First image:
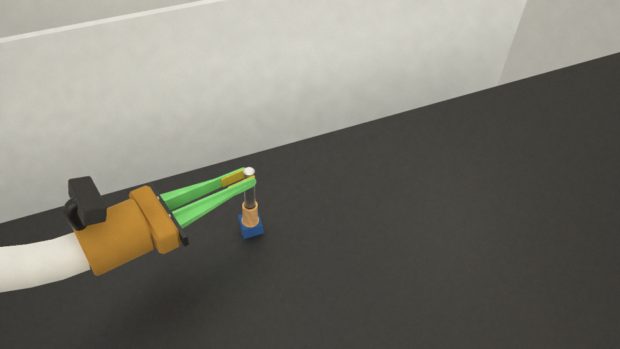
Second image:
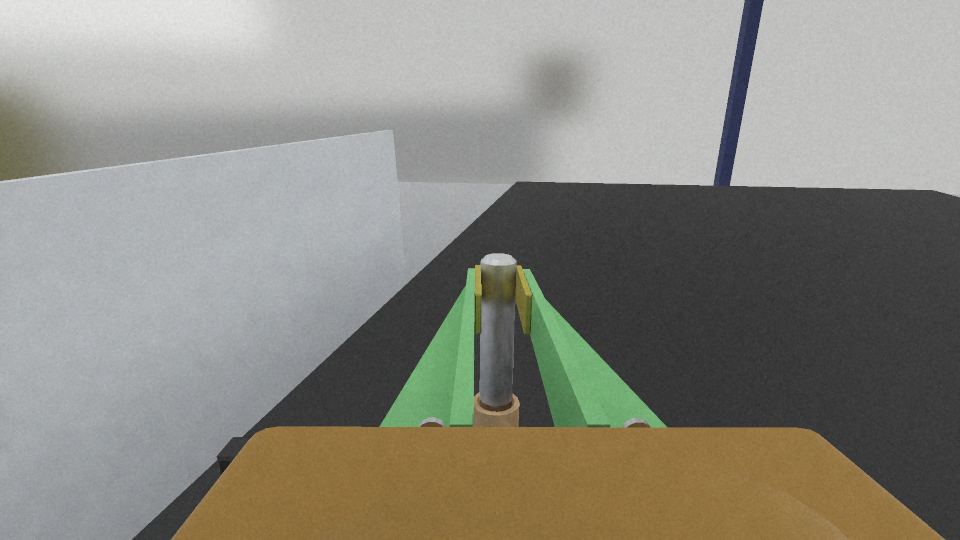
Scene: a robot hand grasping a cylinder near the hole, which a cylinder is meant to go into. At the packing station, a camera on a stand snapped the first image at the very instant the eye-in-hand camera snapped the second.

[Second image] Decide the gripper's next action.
It's lined up and straight, so push it straight in.
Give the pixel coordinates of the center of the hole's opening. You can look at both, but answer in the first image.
(249, 204)
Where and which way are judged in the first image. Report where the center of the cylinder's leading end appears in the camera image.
(250, 204)
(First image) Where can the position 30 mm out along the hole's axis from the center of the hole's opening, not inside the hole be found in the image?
(249, 191)
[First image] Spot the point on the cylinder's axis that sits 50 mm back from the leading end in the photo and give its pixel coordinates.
(249, 181)
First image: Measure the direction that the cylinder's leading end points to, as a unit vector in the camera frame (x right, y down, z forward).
[-0.07, 0.71, 0.70]
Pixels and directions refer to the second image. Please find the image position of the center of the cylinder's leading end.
(495, 400)
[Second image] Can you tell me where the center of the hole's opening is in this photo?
(495, 400)
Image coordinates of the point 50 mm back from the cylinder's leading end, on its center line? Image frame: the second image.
(497, 303)
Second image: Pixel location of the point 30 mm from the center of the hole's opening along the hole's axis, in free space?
(496, 344)
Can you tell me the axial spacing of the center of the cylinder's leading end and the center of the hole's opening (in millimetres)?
0.2 mm
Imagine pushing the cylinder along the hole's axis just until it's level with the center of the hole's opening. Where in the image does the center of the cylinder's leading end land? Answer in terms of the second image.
(495, 400)
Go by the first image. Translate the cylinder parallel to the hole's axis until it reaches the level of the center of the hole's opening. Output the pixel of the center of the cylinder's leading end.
(250, 204)
